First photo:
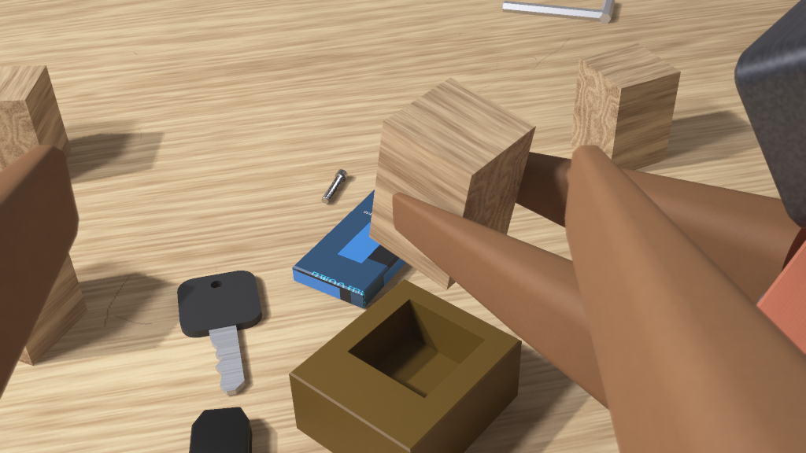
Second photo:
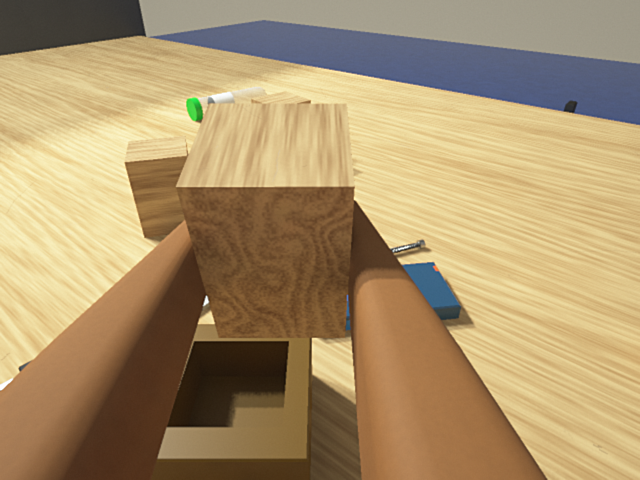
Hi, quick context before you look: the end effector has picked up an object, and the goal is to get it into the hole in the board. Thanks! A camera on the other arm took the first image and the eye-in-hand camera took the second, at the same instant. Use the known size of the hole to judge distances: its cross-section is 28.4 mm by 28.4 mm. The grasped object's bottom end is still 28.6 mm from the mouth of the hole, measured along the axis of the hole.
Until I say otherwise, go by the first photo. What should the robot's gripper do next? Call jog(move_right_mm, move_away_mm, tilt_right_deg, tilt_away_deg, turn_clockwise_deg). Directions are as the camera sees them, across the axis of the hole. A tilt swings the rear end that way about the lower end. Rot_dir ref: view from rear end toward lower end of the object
jog(-6.4, -14.0, -8, 6, 0)
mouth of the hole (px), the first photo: (416, 345)
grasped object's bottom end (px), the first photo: (438, 237)
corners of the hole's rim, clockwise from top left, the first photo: (347, 351), (409, 298), (485, 339), (424, 398)
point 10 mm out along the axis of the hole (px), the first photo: (416, 320)
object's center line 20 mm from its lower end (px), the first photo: (448, 185)
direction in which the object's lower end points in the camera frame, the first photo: [-0.11, 0.70, 0.70]
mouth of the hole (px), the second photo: (233, 379)
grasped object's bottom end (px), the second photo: (285, 289)
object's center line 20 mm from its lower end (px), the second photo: (280, 227)
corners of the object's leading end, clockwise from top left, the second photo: (236, 248), (340, 248), (344, 337), (218, 337)
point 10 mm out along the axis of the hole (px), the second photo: (229, 354)
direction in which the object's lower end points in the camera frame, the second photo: [0.00, 0.72, 0.69]
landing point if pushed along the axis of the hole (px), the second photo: (289, 368)
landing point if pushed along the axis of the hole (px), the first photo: (438, 311)
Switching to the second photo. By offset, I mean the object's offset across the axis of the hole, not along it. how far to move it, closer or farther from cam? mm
closer, 1 mm
